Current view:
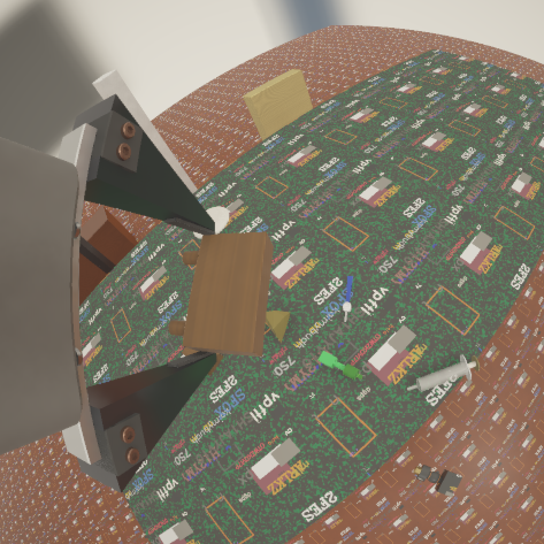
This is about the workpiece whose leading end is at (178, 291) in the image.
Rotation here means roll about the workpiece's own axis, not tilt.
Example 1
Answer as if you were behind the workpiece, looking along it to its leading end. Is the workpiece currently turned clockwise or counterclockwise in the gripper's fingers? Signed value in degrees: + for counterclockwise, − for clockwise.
-19
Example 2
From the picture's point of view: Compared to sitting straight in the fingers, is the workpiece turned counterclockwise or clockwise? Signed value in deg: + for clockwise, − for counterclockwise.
19
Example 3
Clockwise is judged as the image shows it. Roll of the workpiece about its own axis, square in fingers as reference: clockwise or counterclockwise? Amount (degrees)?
19° clockwise
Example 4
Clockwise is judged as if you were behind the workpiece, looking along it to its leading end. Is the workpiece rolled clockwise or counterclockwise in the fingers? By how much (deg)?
19° clockwise
